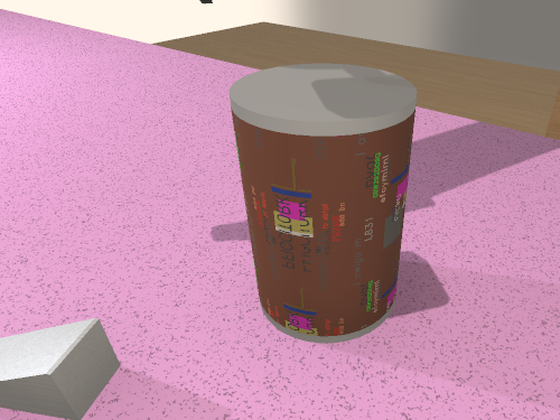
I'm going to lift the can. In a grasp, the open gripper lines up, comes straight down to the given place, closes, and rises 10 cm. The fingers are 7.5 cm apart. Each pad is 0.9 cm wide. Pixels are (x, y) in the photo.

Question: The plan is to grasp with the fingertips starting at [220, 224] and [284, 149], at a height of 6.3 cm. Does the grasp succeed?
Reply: No
